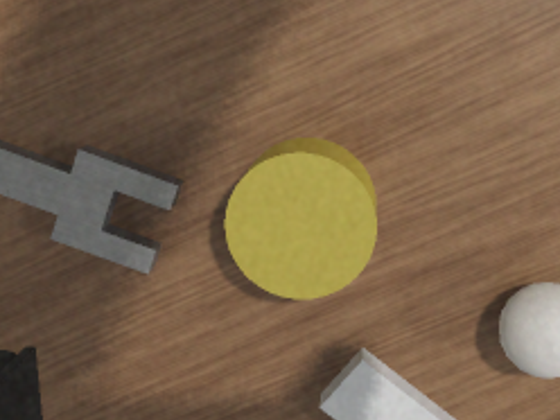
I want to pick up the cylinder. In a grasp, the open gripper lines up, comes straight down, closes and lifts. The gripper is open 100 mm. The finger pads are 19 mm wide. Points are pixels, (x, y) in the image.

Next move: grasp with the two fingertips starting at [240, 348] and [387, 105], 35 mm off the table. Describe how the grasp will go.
The fingers miss it, and close on air.
